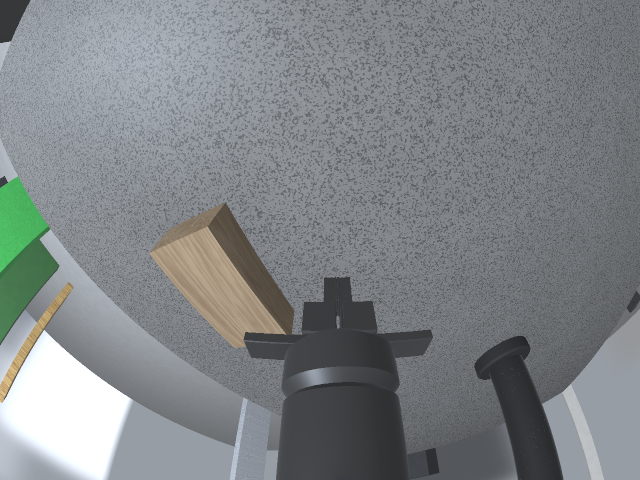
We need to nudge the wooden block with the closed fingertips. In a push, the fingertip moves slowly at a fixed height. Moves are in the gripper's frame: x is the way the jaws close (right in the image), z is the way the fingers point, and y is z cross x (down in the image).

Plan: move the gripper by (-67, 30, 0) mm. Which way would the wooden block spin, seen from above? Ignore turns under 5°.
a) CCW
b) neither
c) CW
c
